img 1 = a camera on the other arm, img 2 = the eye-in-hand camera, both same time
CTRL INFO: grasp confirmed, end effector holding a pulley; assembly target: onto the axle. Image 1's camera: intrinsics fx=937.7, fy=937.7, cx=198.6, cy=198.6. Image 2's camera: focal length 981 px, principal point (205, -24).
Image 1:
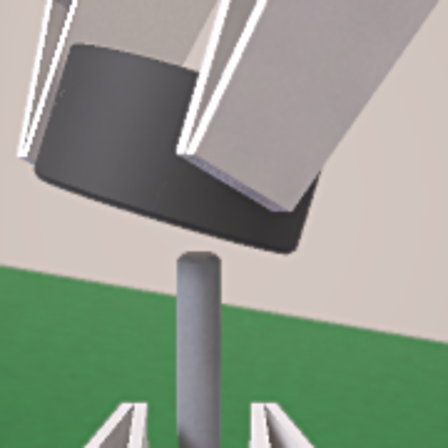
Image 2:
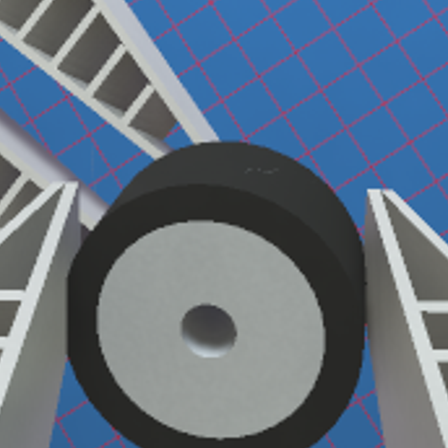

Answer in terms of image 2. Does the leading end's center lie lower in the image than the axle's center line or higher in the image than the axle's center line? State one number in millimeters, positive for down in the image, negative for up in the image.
-4

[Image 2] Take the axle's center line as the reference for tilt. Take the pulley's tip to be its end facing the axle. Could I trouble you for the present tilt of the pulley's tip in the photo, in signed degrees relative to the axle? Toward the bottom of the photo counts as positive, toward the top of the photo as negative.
-17°

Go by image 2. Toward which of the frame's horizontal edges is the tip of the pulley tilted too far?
Toward the top edge

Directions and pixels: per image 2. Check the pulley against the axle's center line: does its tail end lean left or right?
left

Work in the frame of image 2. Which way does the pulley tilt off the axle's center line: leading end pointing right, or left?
right

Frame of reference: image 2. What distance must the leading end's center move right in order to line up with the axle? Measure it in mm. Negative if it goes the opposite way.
-1
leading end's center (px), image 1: (164, 215)
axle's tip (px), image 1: (199, 254)
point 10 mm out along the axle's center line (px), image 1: (199, 177)
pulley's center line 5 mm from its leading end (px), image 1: (175, 177)
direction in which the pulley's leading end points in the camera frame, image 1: [-0.29, 0.96, 0.02]
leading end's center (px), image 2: (231, 267)
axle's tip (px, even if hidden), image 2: (223, 297)
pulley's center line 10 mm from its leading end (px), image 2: (218, 303)
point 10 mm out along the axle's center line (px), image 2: (217, 309)
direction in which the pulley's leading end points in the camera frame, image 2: [0.18, -0.13, 0.97]
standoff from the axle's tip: 5 mm
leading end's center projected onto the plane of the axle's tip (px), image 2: (234, 263)
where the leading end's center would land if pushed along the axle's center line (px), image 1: (164, 256)
